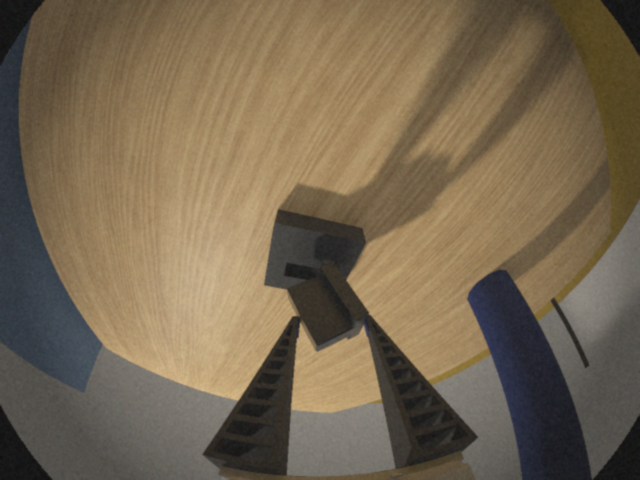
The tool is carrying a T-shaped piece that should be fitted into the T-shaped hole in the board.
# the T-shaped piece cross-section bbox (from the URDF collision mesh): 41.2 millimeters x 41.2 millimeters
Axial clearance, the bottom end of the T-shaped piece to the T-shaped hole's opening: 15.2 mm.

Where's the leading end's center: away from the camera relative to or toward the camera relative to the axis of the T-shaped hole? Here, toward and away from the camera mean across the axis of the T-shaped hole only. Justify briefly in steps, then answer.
Leading end at [309, 284], T-shaped hole at [307, 273]
Gap along the axis ≈ 15.2 mm
Pushed straight in, it lands at [309, 271]
Its miss has a component of 2.6 px toward the camera
Scale that way ≈ 0.76 px/mm
Offset = 2.6 / 0.76 = 3.4 mm
So: toward
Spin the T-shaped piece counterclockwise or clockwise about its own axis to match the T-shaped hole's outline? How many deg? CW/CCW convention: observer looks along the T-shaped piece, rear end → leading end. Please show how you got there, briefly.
Across its leading end, its midline runs from [288, 292] to [329, 275]
Matched to the T-shaped hole, that would run from [288, 289] to [328, 279]
So it's rolled about 15° counterclockwise
So: clockwise, 15 deg
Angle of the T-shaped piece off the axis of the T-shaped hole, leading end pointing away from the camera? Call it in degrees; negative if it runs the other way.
-7
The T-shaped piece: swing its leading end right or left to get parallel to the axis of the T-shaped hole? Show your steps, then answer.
Leading end at [309, 284]
50 mm back along its center line: [339, 333]
If it were straight, that would be at [308, 337]
The difference has a component of 31.9 px right
At about 1.39 px/mm, that's 31.9 / 1.39 = 22.9 mm
Its rear end leans asin(22.9 / 50) = 27° that way, so its leading end points left
So: right
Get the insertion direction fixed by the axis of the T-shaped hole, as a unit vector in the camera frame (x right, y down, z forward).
[-0.02, -0.61, 0.79]
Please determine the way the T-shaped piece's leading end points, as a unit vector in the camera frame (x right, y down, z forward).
[-0.47, -0.64, 0.61]
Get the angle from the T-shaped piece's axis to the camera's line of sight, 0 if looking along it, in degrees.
61 deg
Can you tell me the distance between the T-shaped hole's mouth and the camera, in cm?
20.5 cm
